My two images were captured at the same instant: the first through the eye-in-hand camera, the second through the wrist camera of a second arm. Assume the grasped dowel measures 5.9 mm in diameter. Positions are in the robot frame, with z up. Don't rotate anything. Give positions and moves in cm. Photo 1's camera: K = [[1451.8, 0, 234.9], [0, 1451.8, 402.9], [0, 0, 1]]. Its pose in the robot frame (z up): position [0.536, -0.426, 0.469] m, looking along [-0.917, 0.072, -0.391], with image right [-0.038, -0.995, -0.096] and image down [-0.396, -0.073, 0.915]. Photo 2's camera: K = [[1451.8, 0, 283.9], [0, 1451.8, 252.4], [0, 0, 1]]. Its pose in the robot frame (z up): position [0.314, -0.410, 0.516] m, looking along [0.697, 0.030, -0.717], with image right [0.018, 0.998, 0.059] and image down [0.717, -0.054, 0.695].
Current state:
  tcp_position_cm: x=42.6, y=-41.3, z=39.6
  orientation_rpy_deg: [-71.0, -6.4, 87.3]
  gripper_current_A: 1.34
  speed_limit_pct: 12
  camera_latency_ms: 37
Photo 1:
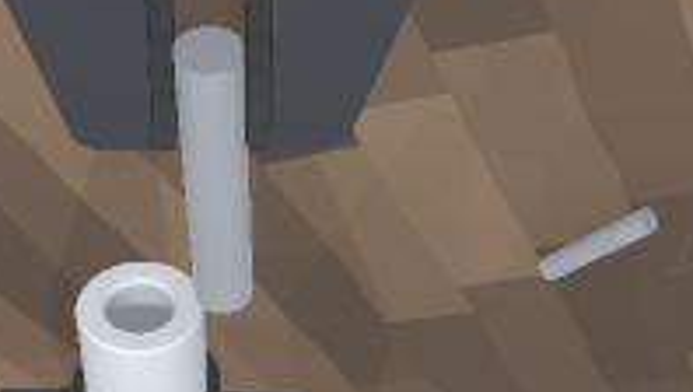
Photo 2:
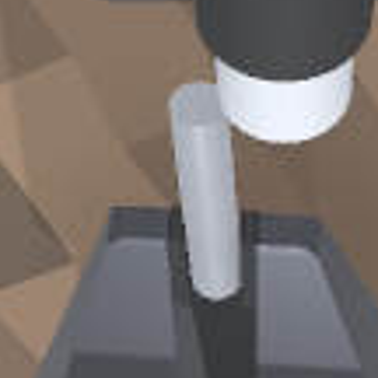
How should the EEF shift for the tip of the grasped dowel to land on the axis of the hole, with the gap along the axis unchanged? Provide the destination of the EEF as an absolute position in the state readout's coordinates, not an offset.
x=42.6, y=-40.4, z=39.6
